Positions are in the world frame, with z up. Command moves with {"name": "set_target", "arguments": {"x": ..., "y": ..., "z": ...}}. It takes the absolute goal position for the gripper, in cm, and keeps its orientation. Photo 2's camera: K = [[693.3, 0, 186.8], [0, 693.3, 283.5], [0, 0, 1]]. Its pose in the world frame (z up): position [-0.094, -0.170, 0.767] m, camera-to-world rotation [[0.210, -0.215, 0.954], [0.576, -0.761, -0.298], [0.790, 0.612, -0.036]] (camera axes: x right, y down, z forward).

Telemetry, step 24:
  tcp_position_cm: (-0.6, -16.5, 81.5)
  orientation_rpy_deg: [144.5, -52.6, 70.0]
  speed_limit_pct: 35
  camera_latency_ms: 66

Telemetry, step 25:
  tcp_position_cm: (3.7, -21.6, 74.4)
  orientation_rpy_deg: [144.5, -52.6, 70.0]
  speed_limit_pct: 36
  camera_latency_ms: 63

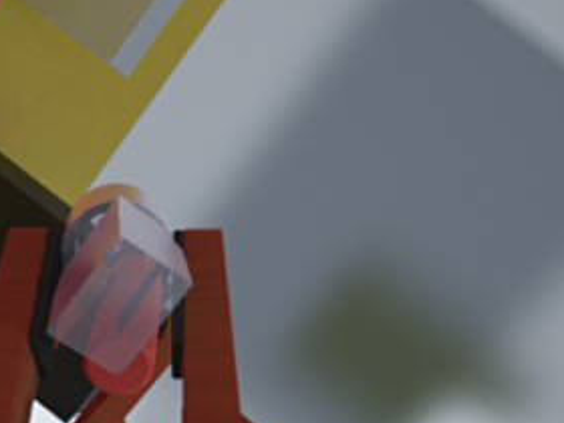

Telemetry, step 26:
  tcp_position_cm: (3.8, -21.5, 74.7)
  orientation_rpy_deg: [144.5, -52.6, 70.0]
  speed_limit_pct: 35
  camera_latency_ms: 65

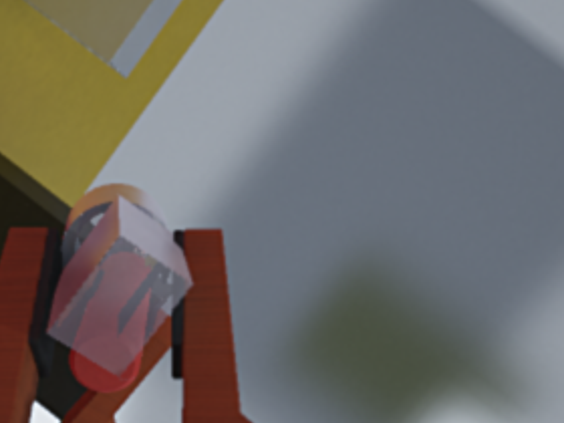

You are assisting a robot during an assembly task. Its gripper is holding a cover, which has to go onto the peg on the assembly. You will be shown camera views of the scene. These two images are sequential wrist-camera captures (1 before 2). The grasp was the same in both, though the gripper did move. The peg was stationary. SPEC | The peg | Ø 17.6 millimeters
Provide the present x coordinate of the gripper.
3.8 cm
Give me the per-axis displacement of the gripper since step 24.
(4.4, -5.0, -6.8)
